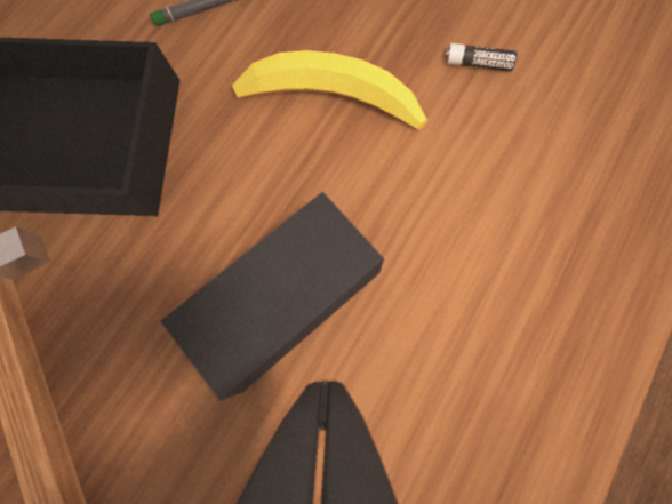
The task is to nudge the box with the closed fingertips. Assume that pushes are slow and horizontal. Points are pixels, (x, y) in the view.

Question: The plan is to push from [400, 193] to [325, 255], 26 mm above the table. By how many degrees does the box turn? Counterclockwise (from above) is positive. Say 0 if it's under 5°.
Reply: 0
